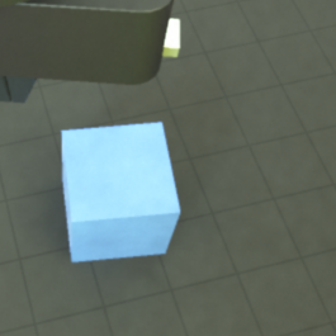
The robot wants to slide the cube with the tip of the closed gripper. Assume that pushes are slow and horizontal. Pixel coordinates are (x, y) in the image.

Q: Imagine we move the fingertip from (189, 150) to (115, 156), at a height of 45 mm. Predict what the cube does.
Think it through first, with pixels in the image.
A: In the image, it goes mostly left.
The center of mass is at (115, 194). Projected to the push's height, it's at (117, 182).
The push's line passes above the center of mass.
Pushing left, above the center of mass, turns it counterclockwise.
Answer: It slides, and turns counterclockwise by about 35° (seen from above).
